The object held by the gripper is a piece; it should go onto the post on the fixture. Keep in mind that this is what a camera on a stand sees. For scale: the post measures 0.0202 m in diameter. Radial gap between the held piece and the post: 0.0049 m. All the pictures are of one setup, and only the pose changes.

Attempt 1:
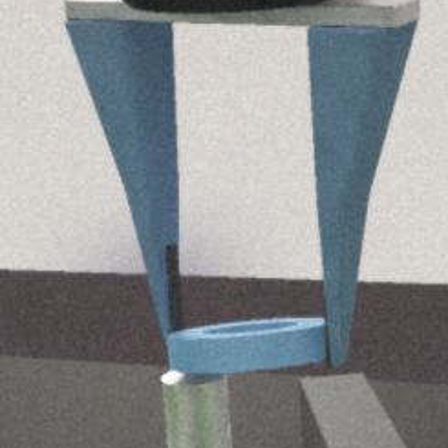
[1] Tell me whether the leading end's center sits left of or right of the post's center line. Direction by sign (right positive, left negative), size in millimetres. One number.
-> 19
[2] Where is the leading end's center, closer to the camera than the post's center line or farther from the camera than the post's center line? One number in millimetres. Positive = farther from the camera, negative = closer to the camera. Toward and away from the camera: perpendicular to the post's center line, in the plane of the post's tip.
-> -4

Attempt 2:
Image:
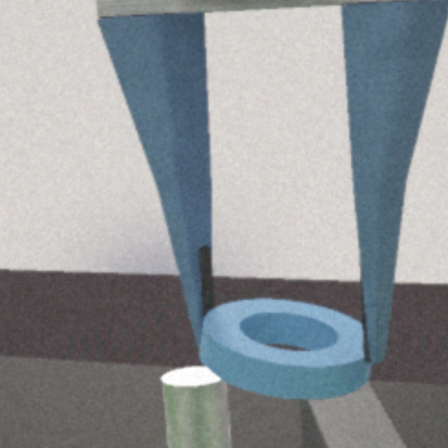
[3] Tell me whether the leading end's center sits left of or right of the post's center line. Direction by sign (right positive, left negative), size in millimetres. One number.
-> 28
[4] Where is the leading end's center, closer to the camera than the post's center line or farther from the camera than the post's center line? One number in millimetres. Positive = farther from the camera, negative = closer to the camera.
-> -15

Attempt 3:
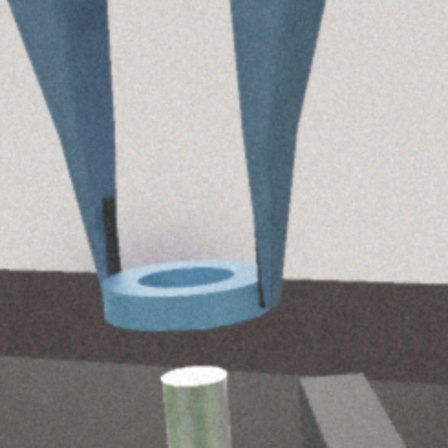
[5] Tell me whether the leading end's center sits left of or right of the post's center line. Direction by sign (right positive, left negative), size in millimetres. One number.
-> 0
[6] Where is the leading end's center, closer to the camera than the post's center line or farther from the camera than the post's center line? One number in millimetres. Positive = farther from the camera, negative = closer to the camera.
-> 0

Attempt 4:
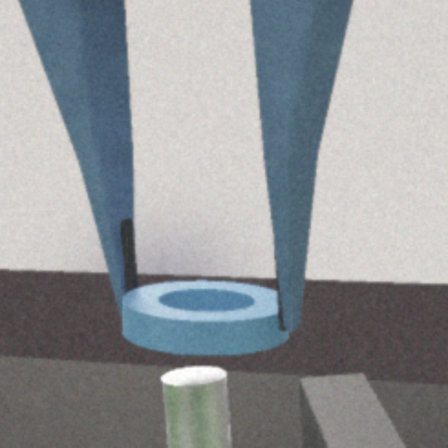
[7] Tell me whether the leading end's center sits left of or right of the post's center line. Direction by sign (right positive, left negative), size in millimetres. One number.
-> 5
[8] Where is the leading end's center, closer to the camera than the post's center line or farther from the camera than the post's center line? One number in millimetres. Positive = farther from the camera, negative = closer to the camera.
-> -1

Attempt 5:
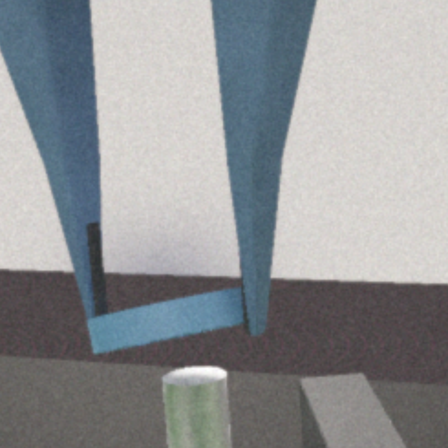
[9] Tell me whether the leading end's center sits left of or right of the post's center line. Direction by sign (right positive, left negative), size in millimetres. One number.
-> -4
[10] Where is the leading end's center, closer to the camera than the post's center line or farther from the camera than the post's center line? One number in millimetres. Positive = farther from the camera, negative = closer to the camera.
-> -4

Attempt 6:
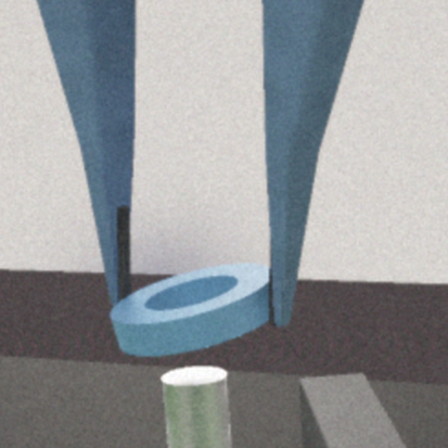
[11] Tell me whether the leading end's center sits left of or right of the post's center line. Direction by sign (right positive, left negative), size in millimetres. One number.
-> 3
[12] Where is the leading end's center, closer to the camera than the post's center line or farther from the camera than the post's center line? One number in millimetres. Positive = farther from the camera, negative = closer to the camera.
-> 1

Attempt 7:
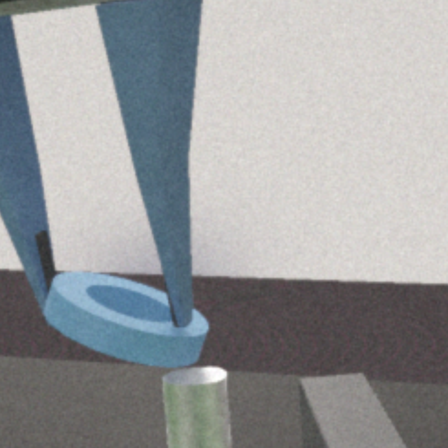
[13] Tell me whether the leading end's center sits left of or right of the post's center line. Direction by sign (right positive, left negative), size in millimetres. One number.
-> -22
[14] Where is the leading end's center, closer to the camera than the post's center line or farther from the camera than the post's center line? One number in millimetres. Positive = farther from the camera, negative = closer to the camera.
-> 17

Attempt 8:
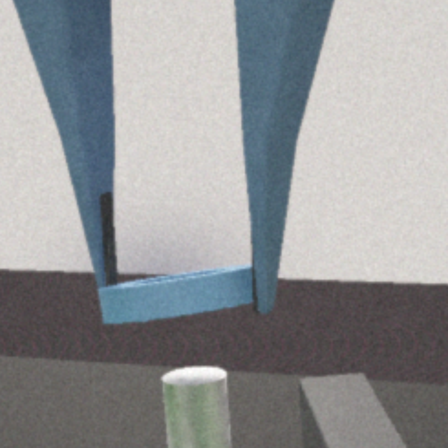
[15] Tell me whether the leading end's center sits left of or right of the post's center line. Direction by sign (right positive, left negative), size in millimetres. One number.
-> -1
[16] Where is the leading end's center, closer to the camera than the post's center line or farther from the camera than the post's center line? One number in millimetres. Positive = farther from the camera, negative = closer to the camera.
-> 6
